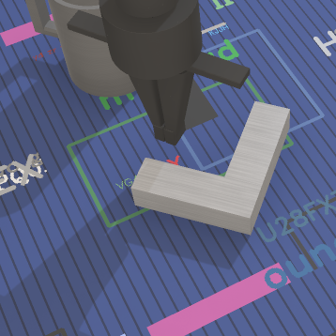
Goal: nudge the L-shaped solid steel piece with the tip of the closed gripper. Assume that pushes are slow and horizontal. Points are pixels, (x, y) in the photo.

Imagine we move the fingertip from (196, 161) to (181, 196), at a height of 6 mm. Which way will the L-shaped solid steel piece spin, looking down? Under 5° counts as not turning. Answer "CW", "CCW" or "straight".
CCW
